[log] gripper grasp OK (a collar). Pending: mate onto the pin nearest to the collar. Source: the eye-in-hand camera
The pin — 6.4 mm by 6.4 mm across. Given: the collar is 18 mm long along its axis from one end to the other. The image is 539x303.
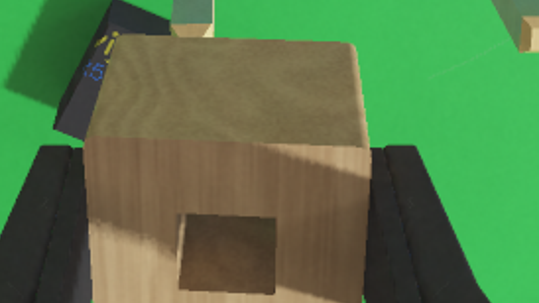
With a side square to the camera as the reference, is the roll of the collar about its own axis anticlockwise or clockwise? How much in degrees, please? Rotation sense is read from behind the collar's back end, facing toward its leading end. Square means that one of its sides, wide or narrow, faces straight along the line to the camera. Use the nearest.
Anticlockwise, 3.3°
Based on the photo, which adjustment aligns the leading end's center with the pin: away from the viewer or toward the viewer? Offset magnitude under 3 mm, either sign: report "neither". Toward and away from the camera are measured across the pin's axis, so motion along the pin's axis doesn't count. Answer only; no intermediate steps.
neither
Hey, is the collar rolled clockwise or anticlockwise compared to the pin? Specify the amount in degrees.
Clockwise, 1.4°
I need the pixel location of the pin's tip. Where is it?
[191, 46]
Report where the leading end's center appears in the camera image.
[234, 136]
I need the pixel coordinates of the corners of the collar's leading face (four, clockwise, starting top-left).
[114, 32], [357, 40], [346, 233], [123, 222]
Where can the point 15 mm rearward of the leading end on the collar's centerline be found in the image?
[227, 229]
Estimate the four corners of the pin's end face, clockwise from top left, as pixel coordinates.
[178, 35], [203, 35], [204, 57], [179, 57]
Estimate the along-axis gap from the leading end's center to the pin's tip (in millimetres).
19.7 mm
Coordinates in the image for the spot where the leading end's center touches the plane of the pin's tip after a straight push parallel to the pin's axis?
[233, 45]
